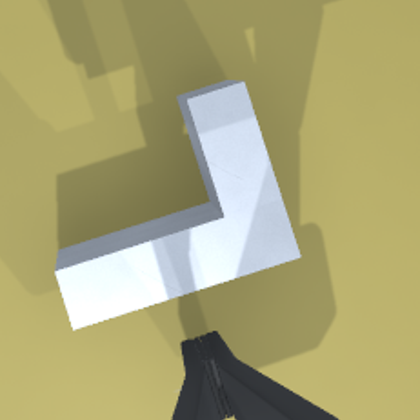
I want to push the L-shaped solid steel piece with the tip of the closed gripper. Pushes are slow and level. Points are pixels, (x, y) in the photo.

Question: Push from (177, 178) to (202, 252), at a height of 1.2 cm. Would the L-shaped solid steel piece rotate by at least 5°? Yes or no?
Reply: No
